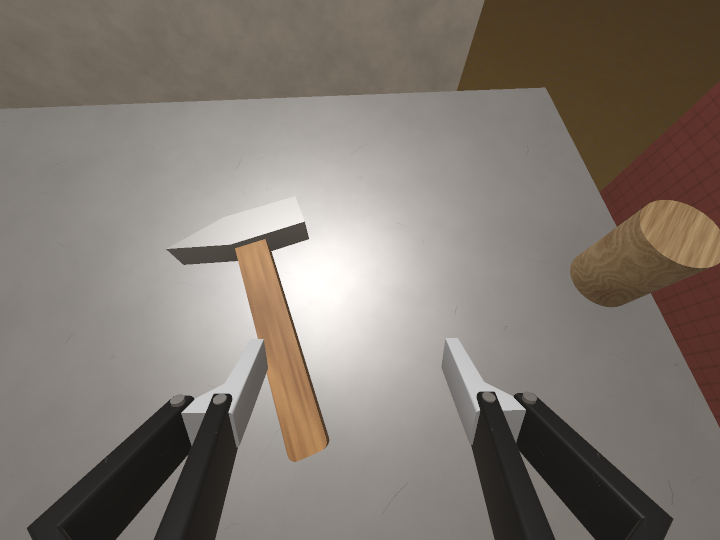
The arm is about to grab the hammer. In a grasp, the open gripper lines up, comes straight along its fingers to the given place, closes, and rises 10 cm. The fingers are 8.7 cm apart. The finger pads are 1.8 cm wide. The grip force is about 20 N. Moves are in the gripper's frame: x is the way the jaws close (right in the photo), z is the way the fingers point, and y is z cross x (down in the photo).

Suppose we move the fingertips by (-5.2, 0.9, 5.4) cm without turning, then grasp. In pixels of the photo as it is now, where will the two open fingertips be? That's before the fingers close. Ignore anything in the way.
(208, 311) and (341, 311)

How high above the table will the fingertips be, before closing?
2.3 cm

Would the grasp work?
No.

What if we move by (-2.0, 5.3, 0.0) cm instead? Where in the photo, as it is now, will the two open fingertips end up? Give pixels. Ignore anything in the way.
(242, 430) and (397, 428)

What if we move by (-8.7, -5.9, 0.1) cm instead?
(36, 239) and (249, 239)

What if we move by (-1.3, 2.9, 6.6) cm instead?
(276, 326) and (397, 326)
